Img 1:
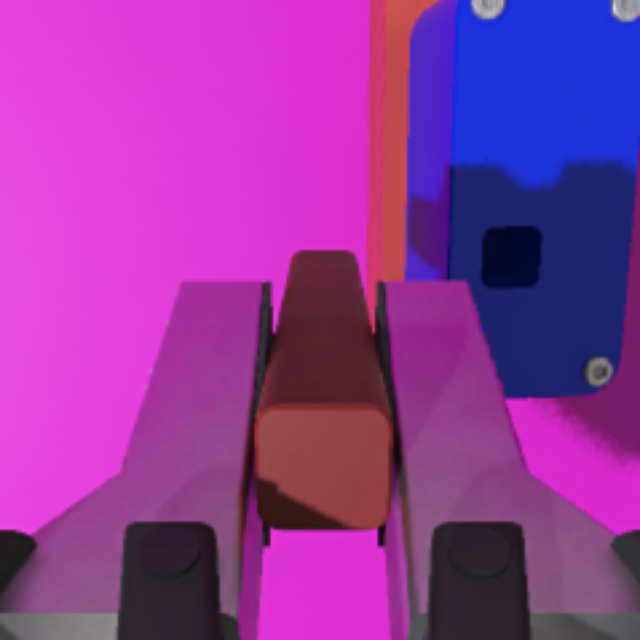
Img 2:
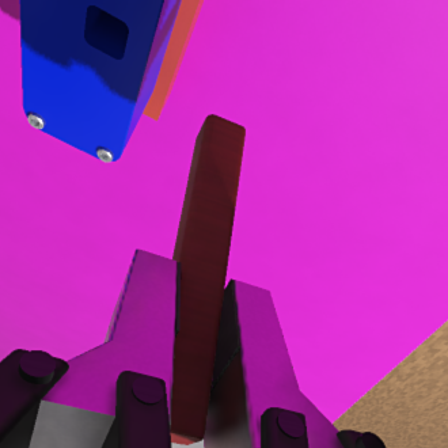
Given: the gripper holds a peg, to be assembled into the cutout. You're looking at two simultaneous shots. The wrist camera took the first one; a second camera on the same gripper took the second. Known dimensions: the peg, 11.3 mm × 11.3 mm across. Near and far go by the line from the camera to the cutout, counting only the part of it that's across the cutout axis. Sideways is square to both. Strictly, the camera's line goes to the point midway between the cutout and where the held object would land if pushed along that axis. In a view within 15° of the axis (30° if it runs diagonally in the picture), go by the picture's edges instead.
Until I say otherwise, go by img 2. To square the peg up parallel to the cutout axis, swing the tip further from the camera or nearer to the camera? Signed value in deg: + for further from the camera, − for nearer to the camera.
-4
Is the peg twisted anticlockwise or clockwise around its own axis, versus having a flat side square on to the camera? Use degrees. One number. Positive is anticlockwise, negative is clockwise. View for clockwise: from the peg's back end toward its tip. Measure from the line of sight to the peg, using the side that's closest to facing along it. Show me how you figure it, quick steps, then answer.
Across its tip, its midline runs from [200, 127] to [239, 142]
Square to the camera, that would run from [199, 131] to [241, 138]
So it's rolled about 15° clockwise
Final answer: -15
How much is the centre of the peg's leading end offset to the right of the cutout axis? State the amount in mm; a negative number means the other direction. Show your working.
Tip at [220, 135], cutout at [105, 33]
Gap along the axis ≈ 14.9 mm
Pushed straight in, it lands at [234, 97]
Its miss has a component of 145.0 px to the right
Scale that way ≈ 3.81 px/mm
Offset = 145.0 / 3.81 = 38.1 mm
Final answer: 38.1
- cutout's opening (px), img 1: [511, 257]
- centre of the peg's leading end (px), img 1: [324, 283]
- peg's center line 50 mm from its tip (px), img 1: [324, 365]
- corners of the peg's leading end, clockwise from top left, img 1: [290, 249], [357, 249], [356, 316], [291, 316]
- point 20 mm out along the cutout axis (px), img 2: [76, 82]
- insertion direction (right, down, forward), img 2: [0.30, -0.87, 0.39]
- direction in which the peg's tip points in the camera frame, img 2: [0.15, -0.90, 0.40]
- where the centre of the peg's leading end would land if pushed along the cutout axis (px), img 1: [312, 272]
